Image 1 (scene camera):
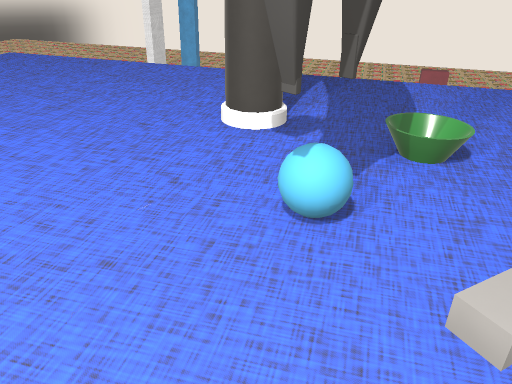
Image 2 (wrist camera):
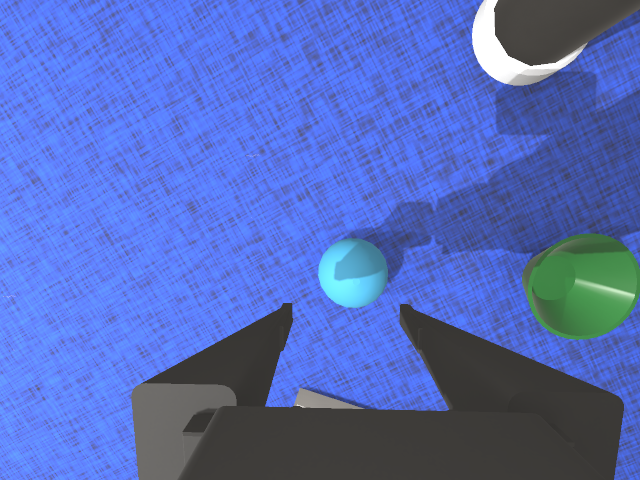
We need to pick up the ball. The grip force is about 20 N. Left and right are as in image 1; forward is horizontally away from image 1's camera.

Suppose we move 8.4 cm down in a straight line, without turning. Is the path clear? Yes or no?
No
